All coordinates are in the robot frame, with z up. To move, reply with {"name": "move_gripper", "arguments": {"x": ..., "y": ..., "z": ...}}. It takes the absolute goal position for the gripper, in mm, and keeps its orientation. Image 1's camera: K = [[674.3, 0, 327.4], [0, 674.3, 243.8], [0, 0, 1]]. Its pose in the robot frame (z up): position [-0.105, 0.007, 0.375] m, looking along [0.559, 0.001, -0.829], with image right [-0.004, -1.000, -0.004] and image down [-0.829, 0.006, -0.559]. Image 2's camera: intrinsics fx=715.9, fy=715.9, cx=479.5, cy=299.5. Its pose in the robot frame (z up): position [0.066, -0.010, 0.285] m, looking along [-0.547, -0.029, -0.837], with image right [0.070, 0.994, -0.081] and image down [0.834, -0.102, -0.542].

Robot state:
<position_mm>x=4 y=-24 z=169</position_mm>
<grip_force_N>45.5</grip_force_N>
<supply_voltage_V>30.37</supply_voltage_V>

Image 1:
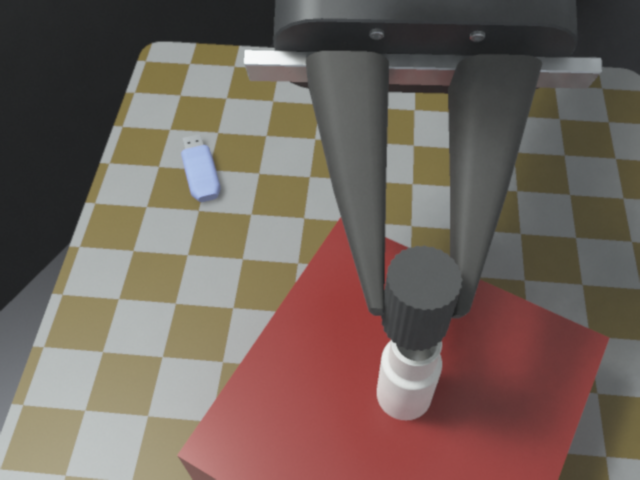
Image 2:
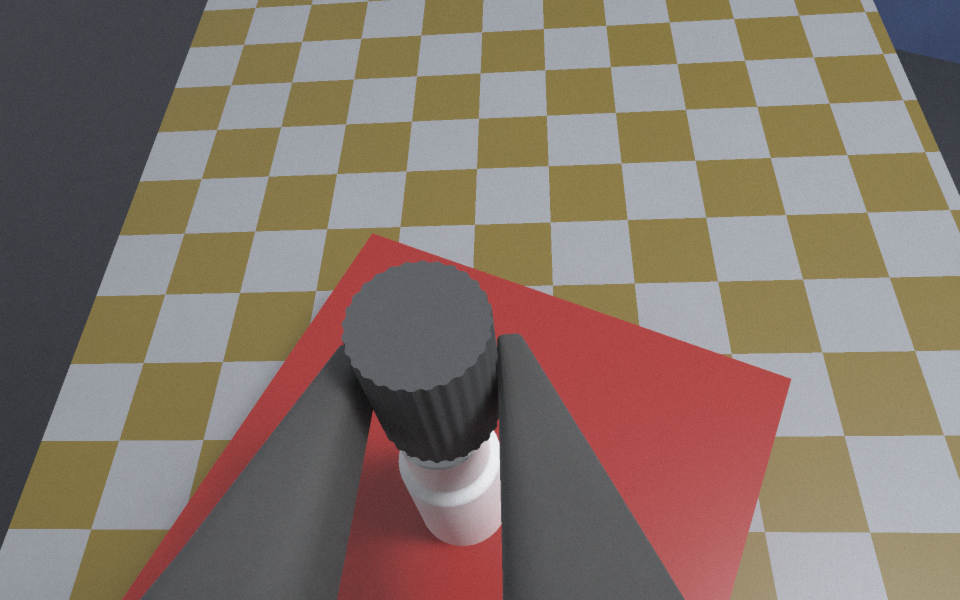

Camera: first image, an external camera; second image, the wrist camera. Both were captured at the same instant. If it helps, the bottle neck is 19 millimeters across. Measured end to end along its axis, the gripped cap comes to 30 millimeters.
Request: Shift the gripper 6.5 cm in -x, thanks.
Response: {"name": "move_gripper", "arguments": {"x": -61, "y": -24, "z": 169}}

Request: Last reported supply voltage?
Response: 30.37 V

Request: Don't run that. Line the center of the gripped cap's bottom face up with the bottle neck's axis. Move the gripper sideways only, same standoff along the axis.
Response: {"name": "move_gripper", "arguments": {"x": 2, "y": -26, "z": 169}}
